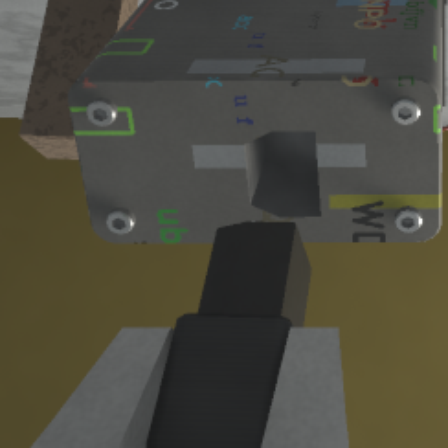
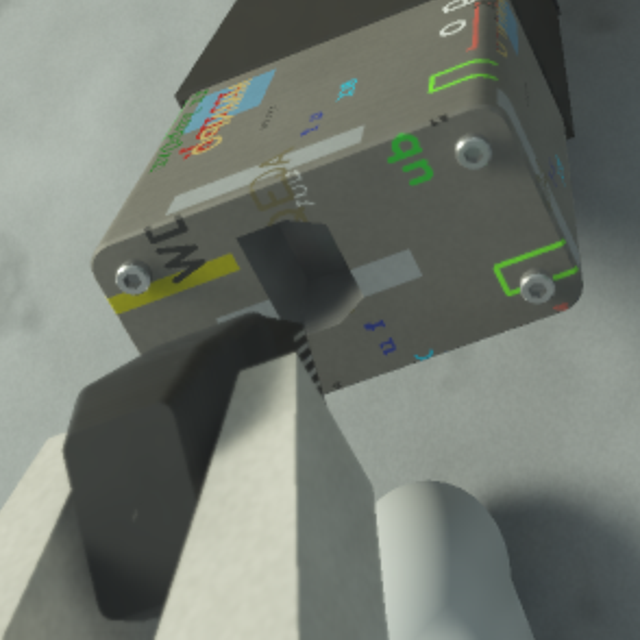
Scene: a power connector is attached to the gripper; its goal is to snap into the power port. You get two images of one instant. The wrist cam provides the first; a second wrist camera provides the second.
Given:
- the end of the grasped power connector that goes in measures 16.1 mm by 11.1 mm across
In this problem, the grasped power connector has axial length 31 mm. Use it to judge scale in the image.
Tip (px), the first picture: (265, 244)
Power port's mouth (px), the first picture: (282, 175)
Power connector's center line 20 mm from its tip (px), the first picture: (234, 410)
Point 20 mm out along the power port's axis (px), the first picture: (254, 268)
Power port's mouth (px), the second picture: (304, 275)
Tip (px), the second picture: (273, 390)
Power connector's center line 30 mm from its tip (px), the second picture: (144, 503)
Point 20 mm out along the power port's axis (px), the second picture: (270, 394)
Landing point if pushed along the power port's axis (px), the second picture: (302, 288)
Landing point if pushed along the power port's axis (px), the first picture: (288, 166)
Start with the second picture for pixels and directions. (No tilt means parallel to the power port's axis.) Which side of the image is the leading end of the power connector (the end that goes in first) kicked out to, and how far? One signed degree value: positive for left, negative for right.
-15.2°
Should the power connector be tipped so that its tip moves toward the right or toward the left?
Its tip should move toward the left.
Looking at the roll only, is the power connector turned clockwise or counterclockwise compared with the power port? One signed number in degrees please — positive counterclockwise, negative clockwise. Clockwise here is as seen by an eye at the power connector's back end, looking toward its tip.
-0.3
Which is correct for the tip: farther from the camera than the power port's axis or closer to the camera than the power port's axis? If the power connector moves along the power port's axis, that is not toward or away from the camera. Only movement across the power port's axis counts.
Farther
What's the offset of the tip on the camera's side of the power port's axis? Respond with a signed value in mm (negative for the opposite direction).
-2
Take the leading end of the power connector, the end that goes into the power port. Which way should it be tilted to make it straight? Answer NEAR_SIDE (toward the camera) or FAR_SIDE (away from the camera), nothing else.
NEAR_SIDE
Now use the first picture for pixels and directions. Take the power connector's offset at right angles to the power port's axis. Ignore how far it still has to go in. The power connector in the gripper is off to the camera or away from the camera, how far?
To the camera, 2 mm.
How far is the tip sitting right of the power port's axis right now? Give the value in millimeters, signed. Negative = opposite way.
0
